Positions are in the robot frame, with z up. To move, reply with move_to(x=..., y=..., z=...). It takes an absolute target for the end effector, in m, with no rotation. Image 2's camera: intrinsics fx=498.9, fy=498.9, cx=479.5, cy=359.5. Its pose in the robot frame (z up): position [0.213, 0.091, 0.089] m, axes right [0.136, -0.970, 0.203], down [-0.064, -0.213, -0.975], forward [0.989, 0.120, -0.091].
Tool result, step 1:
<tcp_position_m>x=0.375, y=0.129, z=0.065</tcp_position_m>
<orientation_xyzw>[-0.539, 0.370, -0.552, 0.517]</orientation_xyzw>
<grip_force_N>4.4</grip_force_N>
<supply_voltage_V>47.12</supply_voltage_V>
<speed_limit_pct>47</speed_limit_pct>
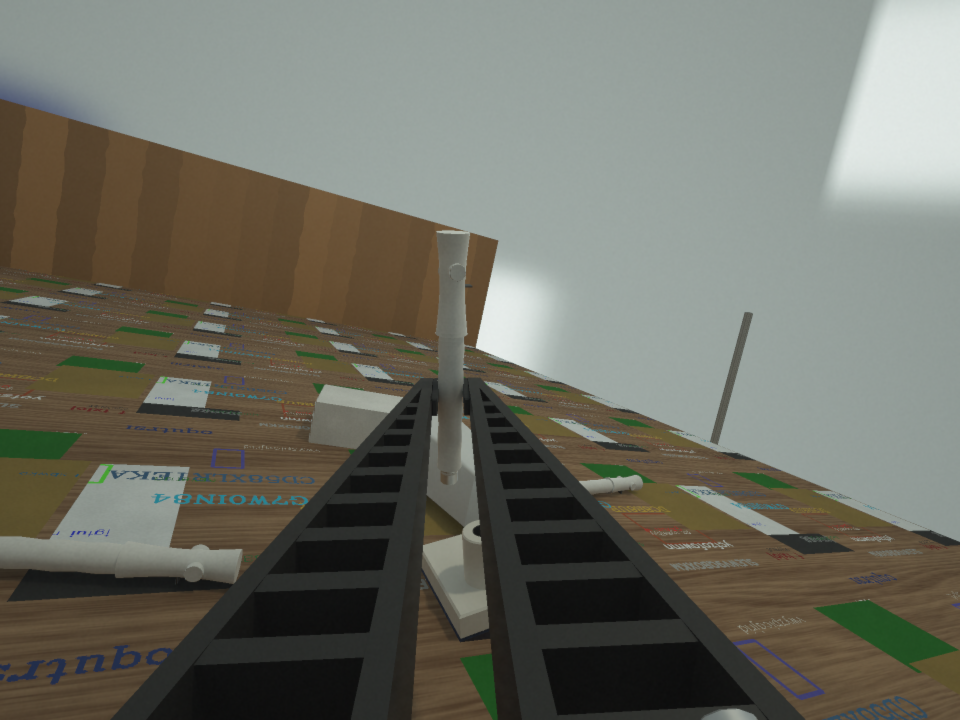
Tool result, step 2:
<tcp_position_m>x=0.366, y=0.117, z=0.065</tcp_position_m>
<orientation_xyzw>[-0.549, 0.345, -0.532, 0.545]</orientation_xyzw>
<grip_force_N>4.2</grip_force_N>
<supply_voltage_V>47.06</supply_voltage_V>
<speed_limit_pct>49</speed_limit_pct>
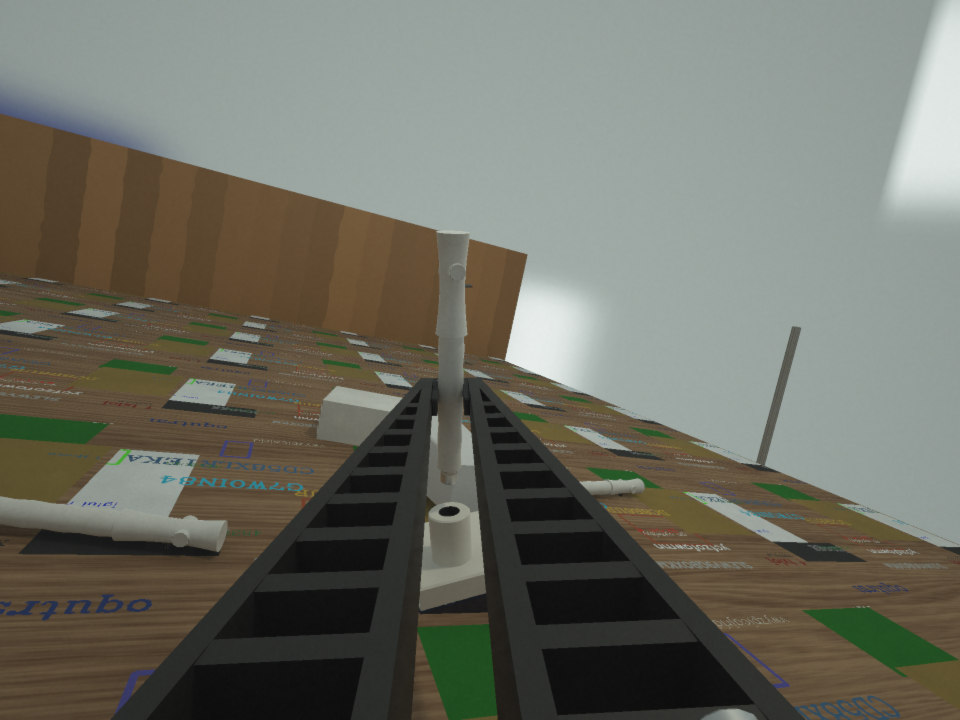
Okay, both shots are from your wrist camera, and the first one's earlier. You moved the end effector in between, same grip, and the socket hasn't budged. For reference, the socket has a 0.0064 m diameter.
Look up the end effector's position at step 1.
x=0.375, y=0.129, z=0.065
